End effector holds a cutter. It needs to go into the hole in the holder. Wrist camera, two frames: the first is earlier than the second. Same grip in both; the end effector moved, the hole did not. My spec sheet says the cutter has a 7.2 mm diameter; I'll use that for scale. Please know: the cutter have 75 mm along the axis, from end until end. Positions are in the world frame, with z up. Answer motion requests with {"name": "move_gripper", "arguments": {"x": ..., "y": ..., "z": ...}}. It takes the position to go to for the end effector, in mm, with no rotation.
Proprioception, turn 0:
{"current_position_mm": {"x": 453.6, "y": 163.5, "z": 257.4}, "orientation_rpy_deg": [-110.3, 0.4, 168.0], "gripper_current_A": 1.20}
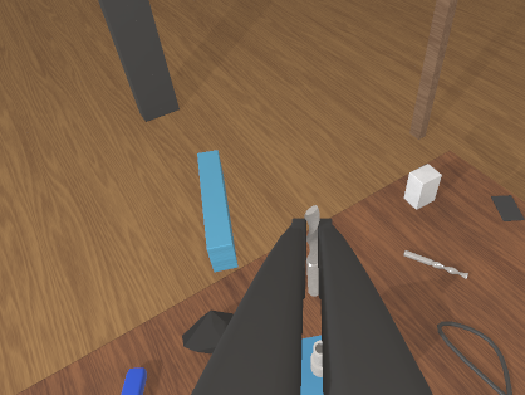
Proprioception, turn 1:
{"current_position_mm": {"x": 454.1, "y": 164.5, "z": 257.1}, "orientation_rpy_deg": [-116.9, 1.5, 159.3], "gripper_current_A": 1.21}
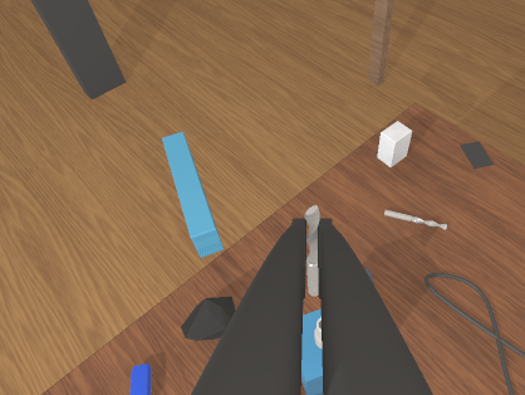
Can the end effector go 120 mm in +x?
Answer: {"name": "move_gripper", "arguments": {"x": 574.1, "y": 164.5, "z": 257.1}}

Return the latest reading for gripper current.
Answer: 1.21 A
